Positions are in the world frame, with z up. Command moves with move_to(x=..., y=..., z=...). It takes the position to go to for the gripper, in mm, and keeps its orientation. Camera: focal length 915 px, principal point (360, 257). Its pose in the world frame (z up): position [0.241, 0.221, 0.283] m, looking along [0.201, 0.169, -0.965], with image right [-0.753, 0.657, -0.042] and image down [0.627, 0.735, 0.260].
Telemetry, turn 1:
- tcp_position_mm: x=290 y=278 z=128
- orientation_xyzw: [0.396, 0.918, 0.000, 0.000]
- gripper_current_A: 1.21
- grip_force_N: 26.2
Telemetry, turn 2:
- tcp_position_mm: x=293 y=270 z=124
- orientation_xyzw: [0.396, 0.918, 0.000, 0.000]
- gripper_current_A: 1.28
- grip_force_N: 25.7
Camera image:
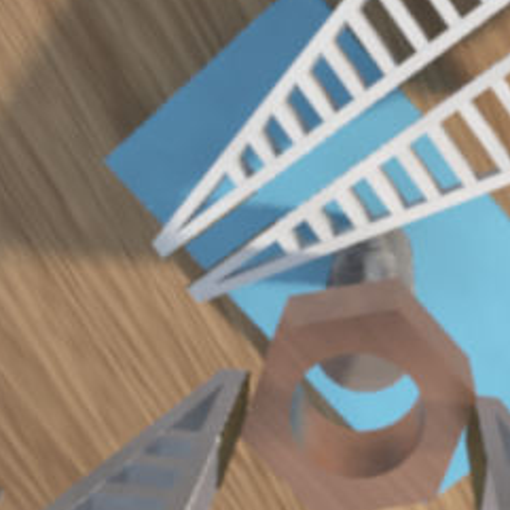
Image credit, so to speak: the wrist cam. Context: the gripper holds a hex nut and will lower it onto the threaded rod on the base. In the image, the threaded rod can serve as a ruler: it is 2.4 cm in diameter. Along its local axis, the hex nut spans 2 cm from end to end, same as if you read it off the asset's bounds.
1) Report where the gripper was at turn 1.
x=290 y=278 z=128

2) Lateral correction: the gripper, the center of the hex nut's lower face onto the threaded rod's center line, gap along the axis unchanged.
move_to(x=293, y=270, z=124)
